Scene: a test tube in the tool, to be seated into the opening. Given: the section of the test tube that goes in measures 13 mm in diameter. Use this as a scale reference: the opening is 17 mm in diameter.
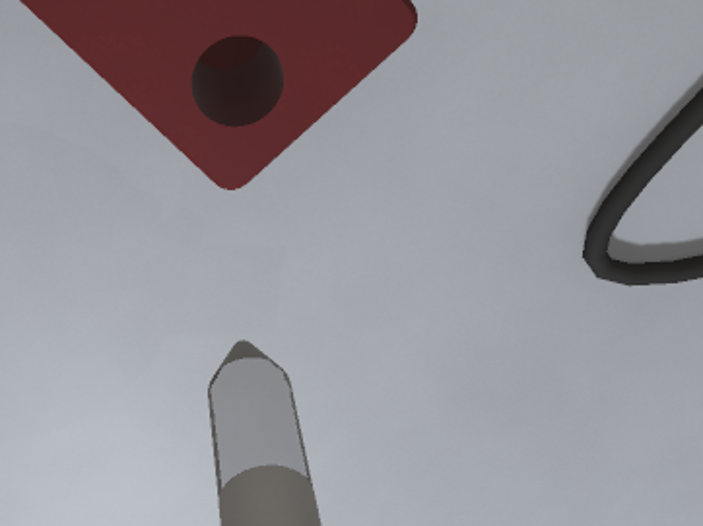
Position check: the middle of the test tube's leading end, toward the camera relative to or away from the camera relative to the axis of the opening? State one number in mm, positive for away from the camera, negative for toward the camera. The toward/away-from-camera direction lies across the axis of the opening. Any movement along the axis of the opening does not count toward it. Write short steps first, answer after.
Leading end at (242, 348), opening at (237, 82)
Gap along the axis ≈ 44.1 mm
Pushed straight in, it lands at (224, 225)
Its miss has a component of 137.2 px away from the camera
Scale that way ≈ 4.86 px/mm
Offset = 137.2 / 4.86 = 28.2 mm
Final answer: 28.2
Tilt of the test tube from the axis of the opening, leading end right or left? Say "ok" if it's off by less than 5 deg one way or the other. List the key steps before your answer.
Leading end at (242, 348)
30 mm back along its center line: (261, 470)
If it were straight, that would be at (260, 467)
The difference has a component of 0.9 px right
At about 7.13 px/mm, that's 0.9 / 7.13 = 0.1 mm
Its tail end leans asin(0.1 / 30) = 0° that way
Final answer: ok
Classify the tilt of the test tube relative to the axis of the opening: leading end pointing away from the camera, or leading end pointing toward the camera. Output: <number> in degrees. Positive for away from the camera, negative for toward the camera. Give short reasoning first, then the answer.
Leading end at (242, 348)
30 mm back along its center line: (261, 470)
If it were straight, that would be at (260, 467)
The difference has a component of 3.2 px away from the camera
At about 5.34 px/mm, that's 3.2 / 5.34 = 0.6 mm
Its tail end leans asin(0.6 / 30) = 1° that way, so its leading end points toward the camera
Final answer: -1
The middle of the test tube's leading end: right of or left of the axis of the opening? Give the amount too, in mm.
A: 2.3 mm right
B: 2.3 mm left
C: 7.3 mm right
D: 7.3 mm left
D
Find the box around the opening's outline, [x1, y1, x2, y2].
[191, 35, 283, 126]
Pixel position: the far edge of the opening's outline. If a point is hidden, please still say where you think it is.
(244, 125)
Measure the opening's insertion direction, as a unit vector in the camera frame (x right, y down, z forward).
[-0.01, -0.59, 0.81]
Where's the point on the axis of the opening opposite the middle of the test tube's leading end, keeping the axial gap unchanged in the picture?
(261, 184)
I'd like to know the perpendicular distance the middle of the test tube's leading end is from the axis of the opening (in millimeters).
29.2 mm
